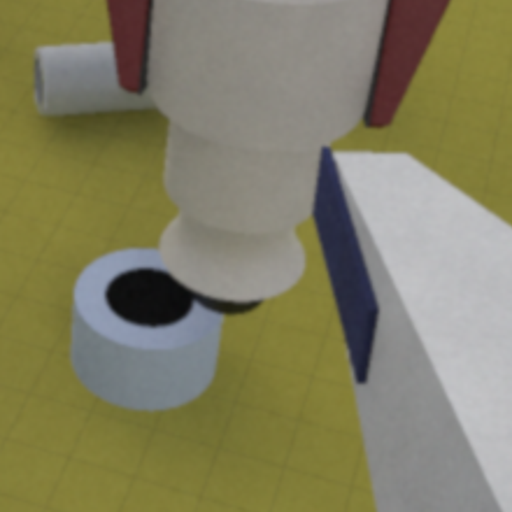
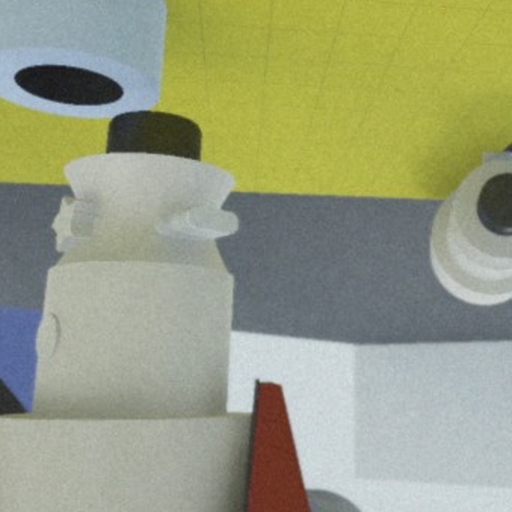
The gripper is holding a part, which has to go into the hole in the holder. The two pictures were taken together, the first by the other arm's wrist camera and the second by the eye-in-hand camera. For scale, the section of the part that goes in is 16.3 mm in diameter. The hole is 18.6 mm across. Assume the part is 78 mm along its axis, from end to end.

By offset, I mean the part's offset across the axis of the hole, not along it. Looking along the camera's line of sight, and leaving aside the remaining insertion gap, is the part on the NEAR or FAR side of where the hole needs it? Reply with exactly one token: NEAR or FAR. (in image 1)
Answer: NEAR
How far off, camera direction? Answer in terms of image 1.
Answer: 2.4 mm too close to the camera.
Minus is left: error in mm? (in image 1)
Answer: 15.5 mm
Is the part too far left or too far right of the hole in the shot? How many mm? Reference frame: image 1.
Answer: Right, 15.5 mm
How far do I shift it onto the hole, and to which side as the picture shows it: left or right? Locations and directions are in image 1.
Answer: 15.5 mm to the left
